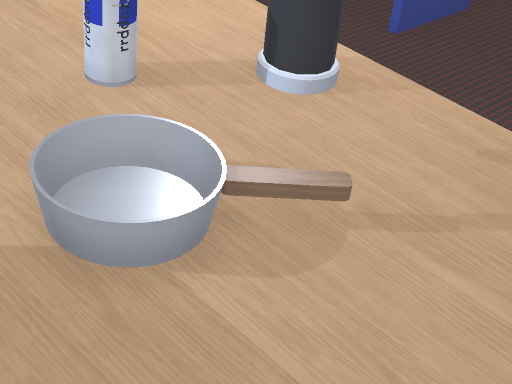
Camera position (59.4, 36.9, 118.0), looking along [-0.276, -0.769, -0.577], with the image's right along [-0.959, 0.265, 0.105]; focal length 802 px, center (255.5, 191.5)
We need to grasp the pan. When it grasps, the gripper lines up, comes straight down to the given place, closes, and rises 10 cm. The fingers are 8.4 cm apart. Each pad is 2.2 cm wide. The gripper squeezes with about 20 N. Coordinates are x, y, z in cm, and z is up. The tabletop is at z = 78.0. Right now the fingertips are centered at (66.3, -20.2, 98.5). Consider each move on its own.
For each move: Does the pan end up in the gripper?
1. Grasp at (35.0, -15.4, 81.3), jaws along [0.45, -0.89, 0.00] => No
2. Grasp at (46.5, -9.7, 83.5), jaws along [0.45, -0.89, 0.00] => No
